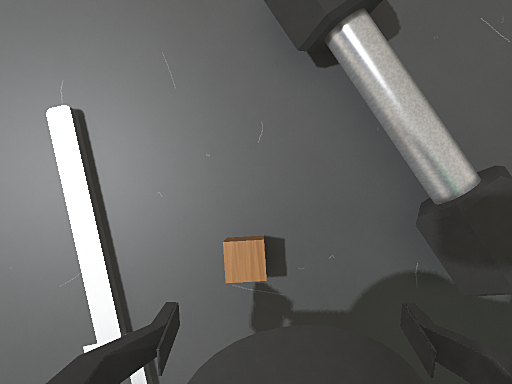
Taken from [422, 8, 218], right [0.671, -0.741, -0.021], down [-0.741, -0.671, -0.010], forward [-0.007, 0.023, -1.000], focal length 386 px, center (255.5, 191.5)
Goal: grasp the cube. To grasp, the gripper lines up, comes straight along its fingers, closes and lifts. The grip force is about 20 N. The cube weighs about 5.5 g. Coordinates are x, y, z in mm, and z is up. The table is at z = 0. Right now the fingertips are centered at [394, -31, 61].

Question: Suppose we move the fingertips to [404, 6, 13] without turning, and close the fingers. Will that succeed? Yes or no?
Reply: No

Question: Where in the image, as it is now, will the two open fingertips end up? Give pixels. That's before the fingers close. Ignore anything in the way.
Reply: [160, 224] and [328, 224]

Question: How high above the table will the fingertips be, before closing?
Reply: 13 mm

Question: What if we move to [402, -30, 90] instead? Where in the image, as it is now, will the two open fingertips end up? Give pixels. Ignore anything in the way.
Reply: [174, 320] and [445, 321]

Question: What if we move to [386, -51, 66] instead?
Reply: [200, 365] and [430, 366]

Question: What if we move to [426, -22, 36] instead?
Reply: [222, 233] and [413, 233]

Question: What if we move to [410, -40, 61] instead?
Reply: [222, 297] and [444, 297]
